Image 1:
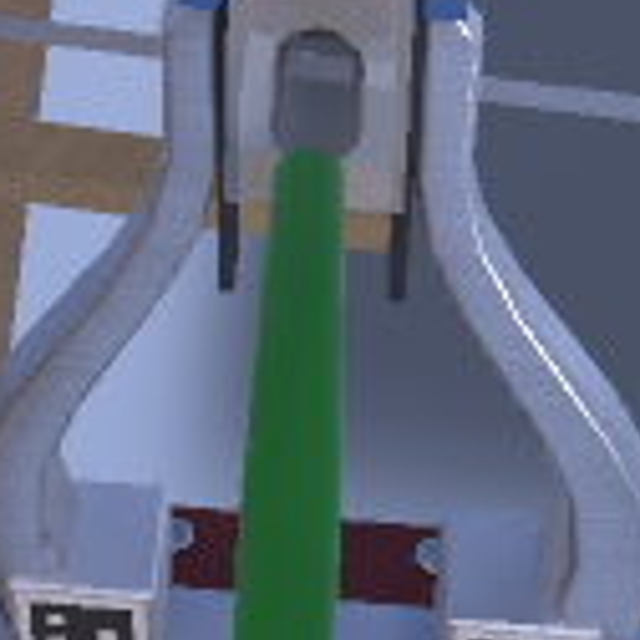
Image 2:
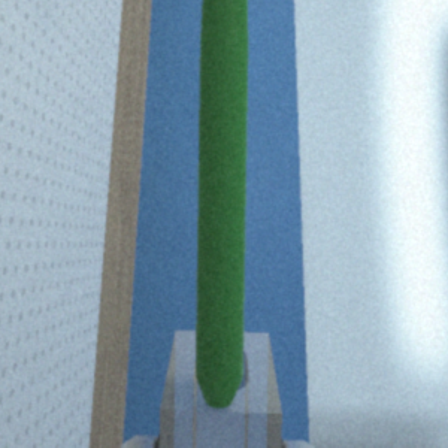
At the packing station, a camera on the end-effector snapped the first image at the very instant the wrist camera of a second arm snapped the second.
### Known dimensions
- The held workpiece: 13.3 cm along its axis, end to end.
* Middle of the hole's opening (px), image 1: [317, 98]
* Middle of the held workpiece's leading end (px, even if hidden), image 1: [310, 185]
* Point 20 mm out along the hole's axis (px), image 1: [310, 215]
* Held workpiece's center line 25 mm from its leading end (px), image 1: [300, 351]
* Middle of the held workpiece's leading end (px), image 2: [218, 392]
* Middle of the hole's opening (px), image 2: [221, 366]
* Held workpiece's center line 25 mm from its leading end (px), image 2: [221, 206]
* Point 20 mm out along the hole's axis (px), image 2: [223, 233]
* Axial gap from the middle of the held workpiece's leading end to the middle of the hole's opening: 0.1 cm
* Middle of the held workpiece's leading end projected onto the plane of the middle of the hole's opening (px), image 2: [218, 399]
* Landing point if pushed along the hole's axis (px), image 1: [310, 180]
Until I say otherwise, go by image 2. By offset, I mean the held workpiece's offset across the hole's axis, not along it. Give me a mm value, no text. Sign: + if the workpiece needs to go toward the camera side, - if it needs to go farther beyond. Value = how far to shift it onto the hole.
-8
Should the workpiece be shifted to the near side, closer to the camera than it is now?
No
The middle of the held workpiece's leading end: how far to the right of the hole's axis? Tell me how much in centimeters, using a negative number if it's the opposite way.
0.0
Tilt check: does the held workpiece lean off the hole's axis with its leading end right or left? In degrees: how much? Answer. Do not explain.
0°
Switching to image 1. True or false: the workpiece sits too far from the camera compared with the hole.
True
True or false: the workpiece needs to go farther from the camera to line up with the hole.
False
